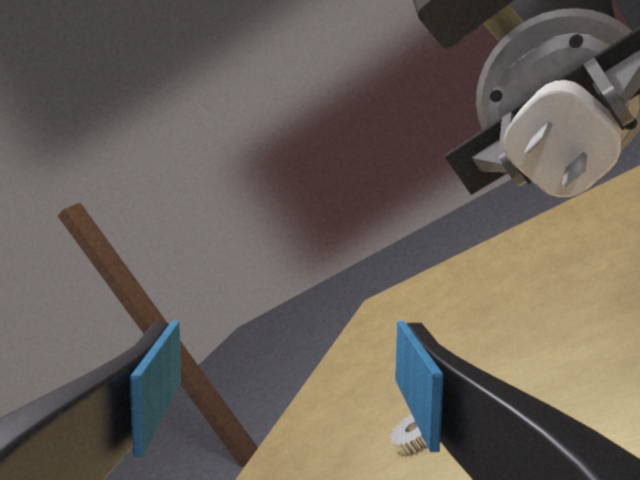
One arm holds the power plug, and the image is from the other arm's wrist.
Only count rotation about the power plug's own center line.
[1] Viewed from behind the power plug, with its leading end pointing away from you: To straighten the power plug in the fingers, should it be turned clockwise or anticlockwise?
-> Anticlockwise
